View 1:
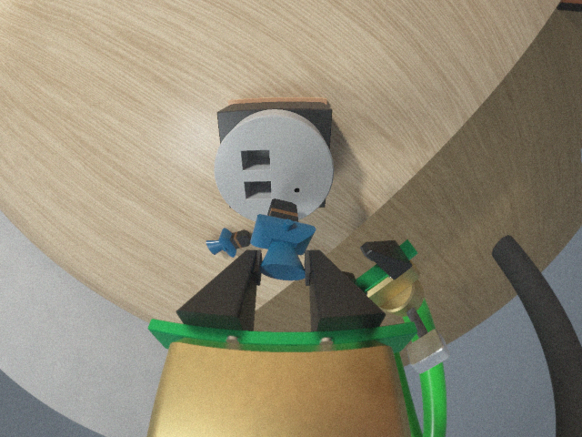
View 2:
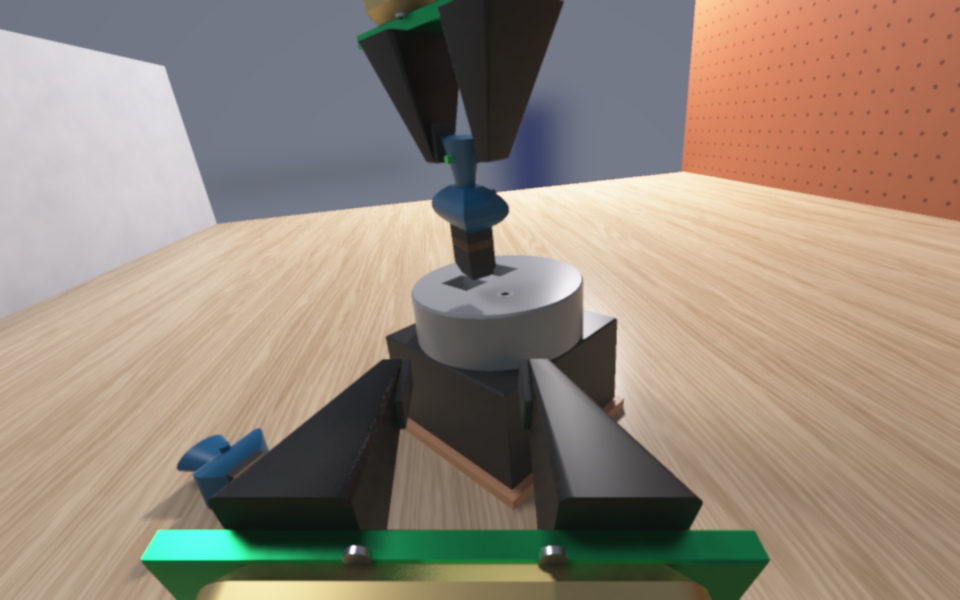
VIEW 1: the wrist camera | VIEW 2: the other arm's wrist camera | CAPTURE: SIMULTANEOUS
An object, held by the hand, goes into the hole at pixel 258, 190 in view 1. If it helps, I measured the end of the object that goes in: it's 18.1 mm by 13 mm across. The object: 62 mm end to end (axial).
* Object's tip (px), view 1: [281, 205]
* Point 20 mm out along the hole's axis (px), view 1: [254, 204]
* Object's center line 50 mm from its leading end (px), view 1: [282, 256]
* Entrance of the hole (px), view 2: [464, 282]
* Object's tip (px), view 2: [476, 274]
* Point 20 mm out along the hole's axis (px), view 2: [459, 245]
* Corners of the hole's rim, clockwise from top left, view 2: [441, 283], [462, 275], [487, 281], [466, 290]
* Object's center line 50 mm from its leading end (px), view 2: [463, 166]
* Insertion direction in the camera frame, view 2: [0.09, 0.92, 0.38]
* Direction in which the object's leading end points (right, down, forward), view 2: [0.10, 0.89, 0.44]
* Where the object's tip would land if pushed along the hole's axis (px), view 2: [478, 293]
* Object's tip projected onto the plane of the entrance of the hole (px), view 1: [282, 198]
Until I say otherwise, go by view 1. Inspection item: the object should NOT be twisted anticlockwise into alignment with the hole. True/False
False
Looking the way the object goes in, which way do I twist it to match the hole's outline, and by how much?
Counterclockwise, 17.3°
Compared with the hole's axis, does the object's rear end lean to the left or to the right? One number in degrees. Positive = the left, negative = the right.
-2.5
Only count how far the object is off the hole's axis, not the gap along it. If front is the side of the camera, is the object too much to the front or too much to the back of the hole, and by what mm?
Too much to the back, 3.9 mm.
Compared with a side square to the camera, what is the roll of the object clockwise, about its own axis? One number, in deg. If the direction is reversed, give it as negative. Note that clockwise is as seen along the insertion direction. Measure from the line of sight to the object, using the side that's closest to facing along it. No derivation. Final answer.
17.0
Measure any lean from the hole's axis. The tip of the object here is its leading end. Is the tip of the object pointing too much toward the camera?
Yes
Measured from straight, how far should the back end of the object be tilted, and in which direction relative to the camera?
2.5°, toward the camera
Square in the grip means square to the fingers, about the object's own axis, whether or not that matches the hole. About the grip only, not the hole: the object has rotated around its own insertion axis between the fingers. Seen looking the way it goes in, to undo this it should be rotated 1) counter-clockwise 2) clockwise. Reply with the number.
1
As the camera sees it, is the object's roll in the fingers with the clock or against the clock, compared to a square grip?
with the clock
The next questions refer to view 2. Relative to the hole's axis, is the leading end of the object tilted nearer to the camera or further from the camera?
Further
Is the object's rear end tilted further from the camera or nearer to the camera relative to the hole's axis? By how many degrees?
Nearer, 3.4°
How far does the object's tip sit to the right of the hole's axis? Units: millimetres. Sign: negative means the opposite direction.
6.5
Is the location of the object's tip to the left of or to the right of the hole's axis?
Right
